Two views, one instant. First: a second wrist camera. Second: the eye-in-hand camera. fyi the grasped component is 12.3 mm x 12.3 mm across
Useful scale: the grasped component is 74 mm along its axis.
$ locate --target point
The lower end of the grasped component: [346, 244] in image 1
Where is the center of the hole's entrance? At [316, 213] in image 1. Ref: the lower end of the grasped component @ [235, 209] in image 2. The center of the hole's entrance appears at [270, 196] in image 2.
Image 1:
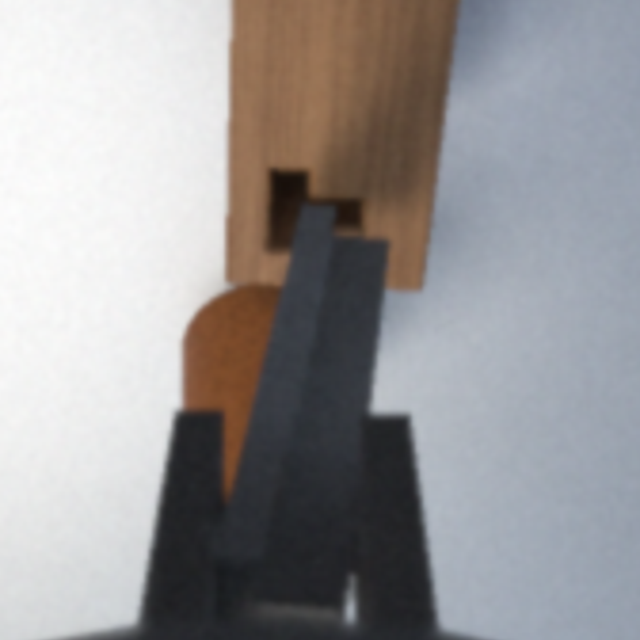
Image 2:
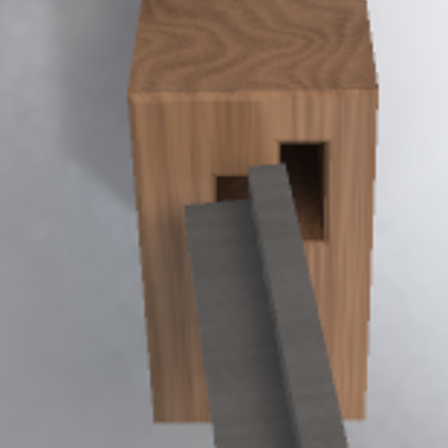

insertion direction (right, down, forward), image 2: [0.00, -0.67, 0.74]
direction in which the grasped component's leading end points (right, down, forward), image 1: [0.11, -0.63, 0.77]
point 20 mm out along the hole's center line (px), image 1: [316, 292]
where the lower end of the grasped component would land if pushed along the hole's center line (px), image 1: [345, 223]
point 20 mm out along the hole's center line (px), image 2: [270, 282]
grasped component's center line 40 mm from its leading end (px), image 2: [274, 431]
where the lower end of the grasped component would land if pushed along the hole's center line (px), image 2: [235, 186]

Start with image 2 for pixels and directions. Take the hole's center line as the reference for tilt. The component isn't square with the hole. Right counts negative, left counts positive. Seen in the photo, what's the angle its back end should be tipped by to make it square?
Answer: 6°

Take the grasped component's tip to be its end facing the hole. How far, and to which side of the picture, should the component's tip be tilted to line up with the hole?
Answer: 6° to the right
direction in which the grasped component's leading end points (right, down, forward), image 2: [-0.11, -0.73, 0.68]

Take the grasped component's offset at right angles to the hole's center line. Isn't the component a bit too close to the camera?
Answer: Yes
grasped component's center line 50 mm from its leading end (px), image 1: [307, 458]

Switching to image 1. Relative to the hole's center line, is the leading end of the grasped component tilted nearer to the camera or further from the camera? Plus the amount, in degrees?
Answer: further, 5°
